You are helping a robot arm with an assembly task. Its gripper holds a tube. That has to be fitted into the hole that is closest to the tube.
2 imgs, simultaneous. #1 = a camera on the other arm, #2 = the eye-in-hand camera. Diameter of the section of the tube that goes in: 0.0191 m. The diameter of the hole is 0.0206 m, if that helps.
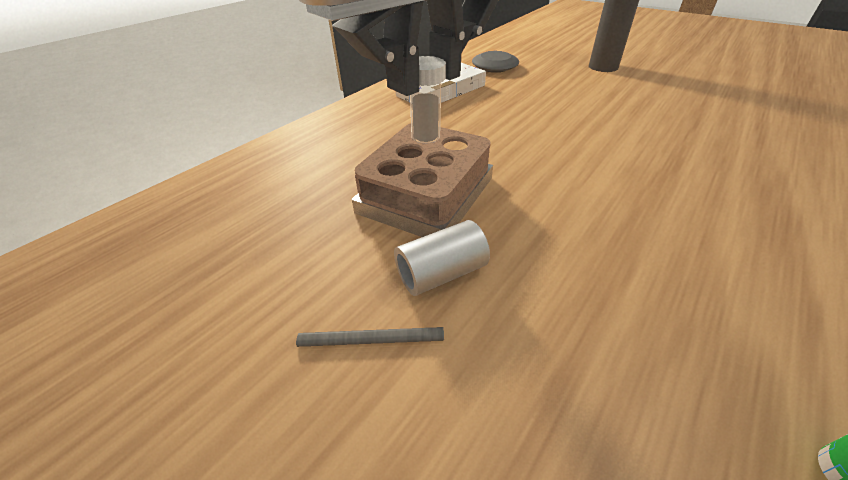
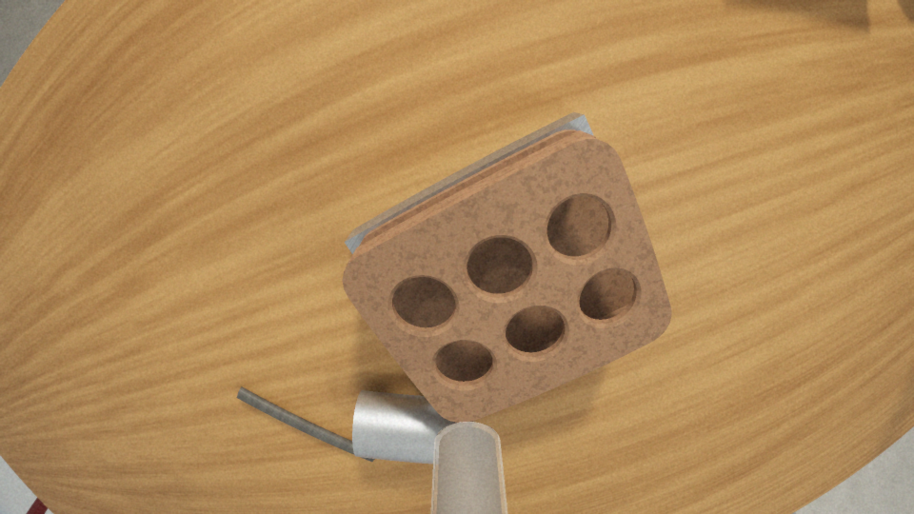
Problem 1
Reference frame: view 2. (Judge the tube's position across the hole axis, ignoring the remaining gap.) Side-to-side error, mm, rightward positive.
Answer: 0.6 mm
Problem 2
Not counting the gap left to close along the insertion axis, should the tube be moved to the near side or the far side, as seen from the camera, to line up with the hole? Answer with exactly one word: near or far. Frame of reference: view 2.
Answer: near
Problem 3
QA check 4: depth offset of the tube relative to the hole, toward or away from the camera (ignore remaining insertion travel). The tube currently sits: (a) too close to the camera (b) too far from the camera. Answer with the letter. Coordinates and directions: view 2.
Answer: b
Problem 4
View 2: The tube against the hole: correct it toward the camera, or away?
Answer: toward the camera
